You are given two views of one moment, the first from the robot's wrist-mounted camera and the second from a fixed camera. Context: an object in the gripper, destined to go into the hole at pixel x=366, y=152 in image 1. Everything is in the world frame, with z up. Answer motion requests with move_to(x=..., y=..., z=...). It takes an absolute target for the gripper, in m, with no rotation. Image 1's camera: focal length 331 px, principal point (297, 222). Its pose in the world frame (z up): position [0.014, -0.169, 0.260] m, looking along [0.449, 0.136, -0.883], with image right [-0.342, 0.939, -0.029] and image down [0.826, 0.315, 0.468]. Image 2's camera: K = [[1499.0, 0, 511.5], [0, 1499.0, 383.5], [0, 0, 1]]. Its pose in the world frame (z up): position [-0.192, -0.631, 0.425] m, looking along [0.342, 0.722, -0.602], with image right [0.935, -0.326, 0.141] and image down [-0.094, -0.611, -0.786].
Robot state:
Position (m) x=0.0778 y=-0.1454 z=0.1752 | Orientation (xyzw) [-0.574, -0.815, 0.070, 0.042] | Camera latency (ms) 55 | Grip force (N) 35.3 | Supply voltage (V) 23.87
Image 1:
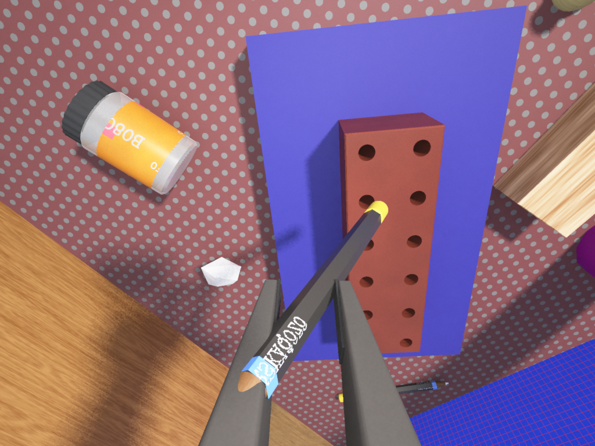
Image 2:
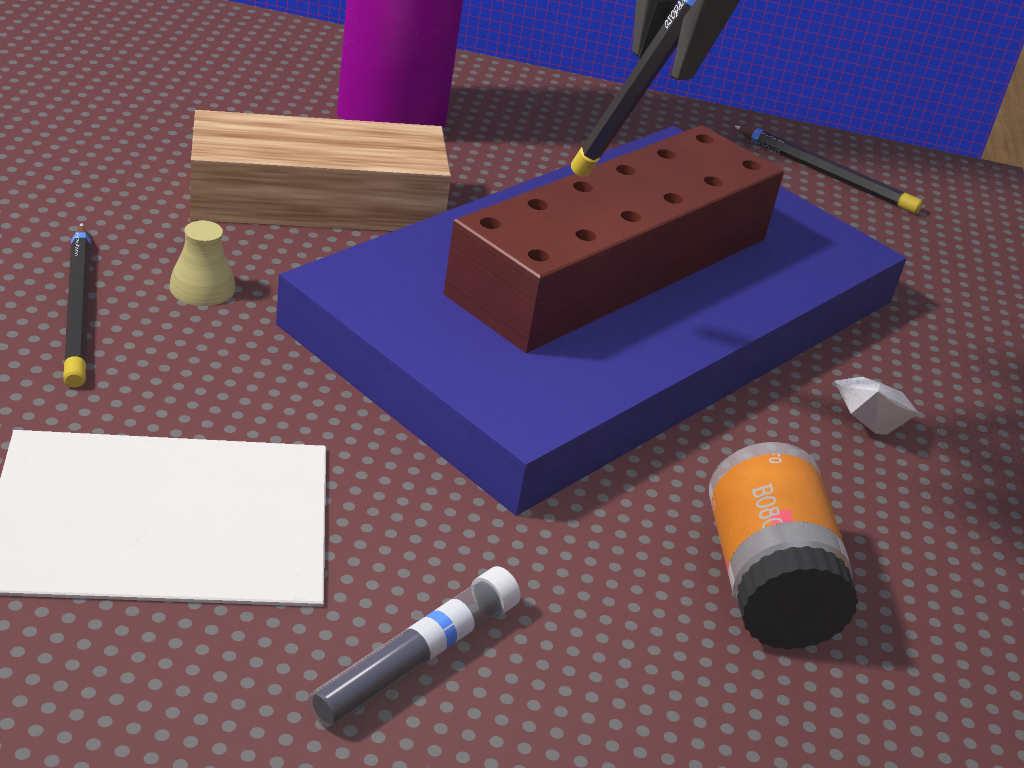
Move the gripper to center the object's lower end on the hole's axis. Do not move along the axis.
move_to(x=0.0620, y=-0.1532, z=0.1752)
